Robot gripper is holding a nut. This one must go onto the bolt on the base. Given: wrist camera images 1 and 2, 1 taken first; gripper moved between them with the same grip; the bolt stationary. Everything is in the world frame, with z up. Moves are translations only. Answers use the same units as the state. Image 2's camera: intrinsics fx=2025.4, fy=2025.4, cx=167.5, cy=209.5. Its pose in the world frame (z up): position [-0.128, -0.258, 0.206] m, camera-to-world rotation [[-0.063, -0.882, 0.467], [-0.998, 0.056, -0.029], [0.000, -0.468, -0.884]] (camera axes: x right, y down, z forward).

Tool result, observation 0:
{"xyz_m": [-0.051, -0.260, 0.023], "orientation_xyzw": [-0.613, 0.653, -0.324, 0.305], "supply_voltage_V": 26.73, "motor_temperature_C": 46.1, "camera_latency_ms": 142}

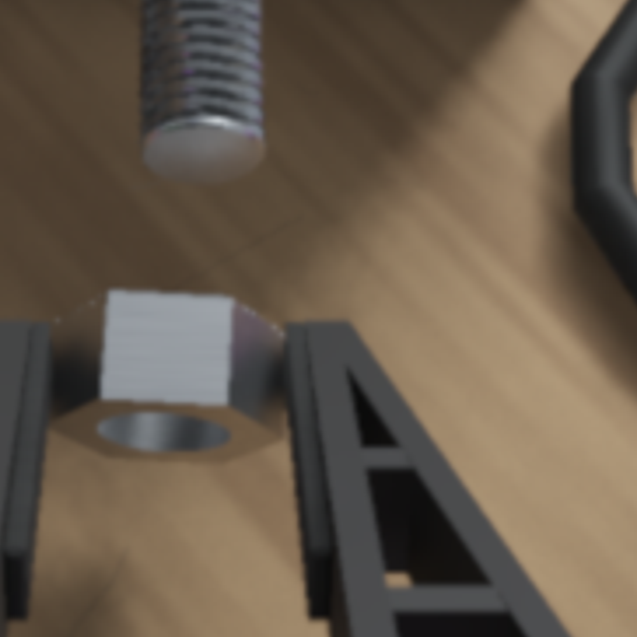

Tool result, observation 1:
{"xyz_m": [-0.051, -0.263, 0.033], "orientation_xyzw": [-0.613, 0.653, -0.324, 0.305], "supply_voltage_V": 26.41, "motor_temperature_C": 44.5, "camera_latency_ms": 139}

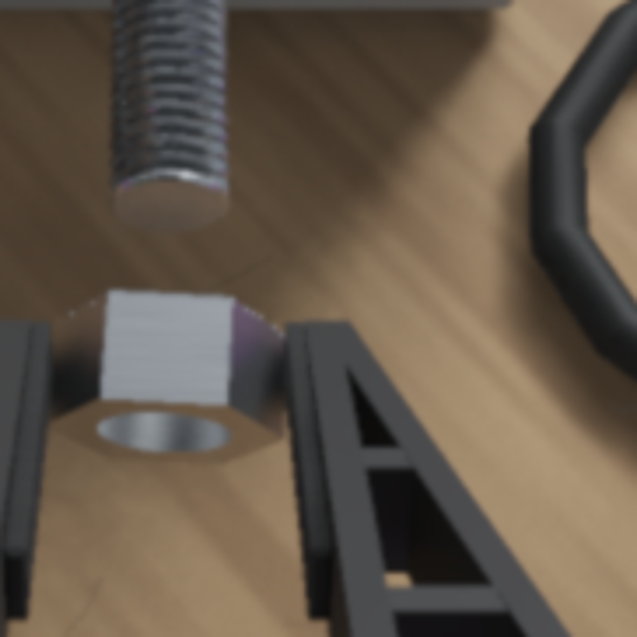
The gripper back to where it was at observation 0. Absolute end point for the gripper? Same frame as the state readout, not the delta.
[-0.051, -0.260, 0.023]
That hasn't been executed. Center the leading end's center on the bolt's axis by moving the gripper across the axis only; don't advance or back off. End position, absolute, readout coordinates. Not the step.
[-0.051, -0.263, 0.033]
